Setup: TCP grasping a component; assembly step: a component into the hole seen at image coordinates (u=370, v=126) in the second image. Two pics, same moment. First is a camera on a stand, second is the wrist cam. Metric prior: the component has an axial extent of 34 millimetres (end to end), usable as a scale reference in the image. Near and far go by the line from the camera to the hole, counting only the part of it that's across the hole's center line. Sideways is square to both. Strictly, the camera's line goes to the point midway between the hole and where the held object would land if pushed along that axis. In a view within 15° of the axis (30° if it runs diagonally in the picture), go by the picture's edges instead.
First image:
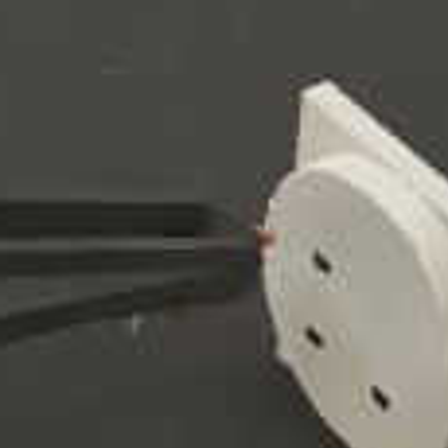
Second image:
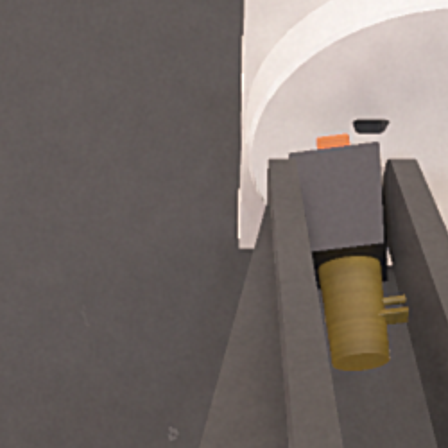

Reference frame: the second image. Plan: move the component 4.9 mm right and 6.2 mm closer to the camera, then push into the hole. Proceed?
Not yet. That move goes the wrong way. Swing the component's tail end 7° farther from the camera, pivoting on its tip. Twist it 10° clockwise, as seen from its tail end. Shift the component 4.9 mm right and 6.2 mm farther from the camera. Then guide it straight in.
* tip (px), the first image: (267, 235)
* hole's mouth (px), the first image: (321, 263)
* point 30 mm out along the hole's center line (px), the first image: (179, 330)
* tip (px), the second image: (333, 141)
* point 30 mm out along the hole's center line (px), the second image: (396, 319)
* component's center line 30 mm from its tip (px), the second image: (356, 328)
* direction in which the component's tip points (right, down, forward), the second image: [0.00, -0.60, 0.80]
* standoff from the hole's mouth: 7.5 mm
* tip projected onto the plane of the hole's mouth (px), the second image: (328, 98)
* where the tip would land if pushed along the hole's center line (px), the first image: (302, 219)
